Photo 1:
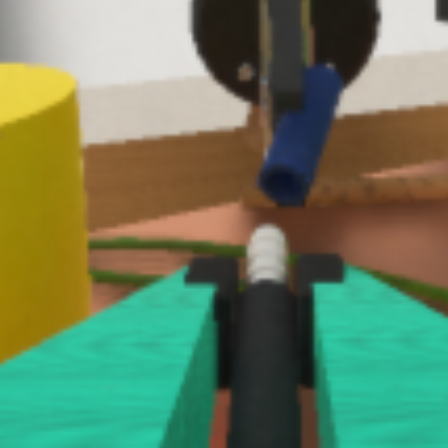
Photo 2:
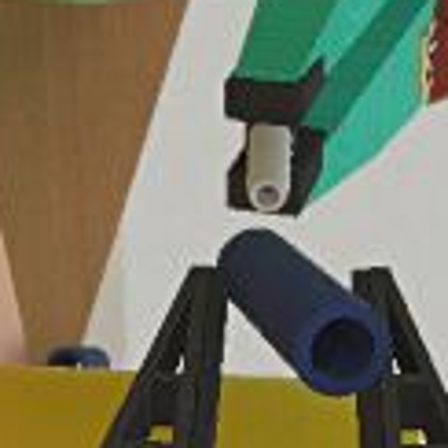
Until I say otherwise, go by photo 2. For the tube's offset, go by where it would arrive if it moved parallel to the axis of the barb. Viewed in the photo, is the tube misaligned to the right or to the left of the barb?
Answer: Left
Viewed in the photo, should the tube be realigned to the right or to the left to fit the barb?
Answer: Right
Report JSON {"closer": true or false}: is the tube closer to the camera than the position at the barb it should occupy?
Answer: {"closer": true}
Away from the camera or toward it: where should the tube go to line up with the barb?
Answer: Away from it
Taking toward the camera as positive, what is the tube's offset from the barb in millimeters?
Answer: 2.9 mm
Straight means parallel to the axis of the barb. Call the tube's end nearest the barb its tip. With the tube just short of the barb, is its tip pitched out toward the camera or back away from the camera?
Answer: Back away from the camera
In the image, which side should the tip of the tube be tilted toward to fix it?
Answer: Right
